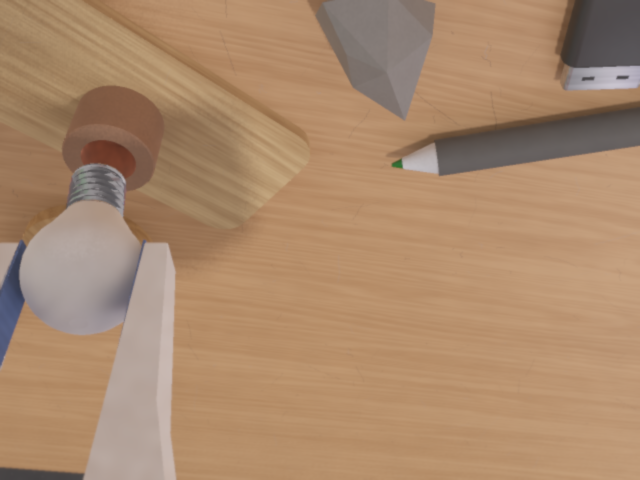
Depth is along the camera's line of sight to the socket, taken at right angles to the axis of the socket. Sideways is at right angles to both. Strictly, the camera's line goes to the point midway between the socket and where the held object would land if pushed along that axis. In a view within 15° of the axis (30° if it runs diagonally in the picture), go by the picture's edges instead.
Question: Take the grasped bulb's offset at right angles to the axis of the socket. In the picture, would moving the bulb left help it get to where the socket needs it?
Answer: No

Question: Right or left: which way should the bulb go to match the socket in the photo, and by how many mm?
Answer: Right, 1 mm

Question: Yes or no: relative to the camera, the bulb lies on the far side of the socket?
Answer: No

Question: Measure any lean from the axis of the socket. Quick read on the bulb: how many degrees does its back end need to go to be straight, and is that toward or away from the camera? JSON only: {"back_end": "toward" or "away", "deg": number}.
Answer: {"back_end": "away", "deg": 3}

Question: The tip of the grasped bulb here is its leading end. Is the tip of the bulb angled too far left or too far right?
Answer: Too far left
